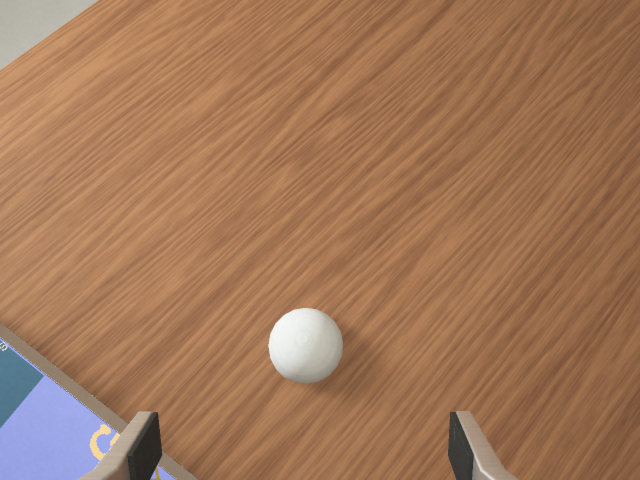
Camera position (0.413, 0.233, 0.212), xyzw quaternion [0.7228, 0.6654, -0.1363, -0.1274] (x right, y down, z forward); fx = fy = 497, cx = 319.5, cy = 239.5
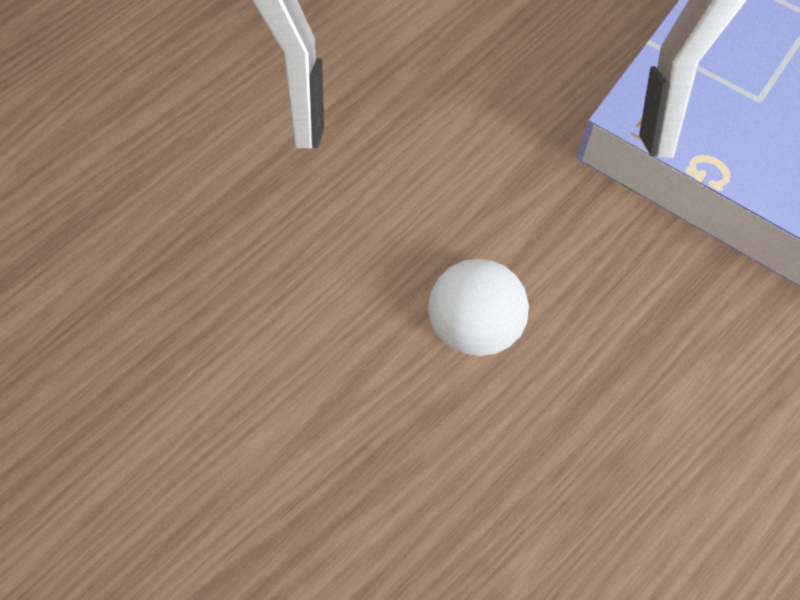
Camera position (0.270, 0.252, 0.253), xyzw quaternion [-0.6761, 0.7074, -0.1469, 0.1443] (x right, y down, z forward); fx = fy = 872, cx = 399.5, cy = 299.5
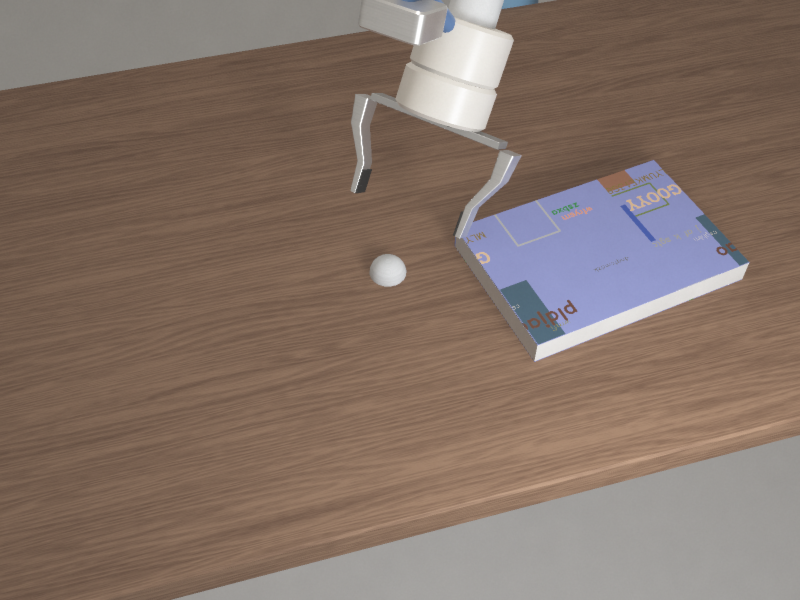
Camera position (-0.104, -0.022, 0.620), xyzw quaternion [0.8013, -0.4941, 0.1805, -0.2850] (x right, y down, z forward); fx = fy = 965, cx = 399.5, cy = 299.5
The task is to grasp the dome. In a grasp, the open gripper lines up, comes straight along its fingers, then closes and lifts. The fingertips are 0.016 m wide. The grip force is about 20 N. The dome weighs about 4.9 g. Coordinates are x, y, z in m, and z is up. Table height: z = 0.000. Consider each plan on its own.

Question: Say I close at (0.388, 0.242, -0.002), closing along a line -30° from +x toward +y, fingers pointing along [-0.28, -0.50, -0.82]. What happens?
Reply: A finger hits the table on the way in.

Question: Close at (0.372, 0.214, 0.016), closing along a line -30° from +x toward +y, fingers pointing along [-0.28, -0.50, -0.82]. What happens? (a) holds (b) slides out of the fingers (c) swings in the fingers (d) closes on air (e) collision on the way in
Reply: b
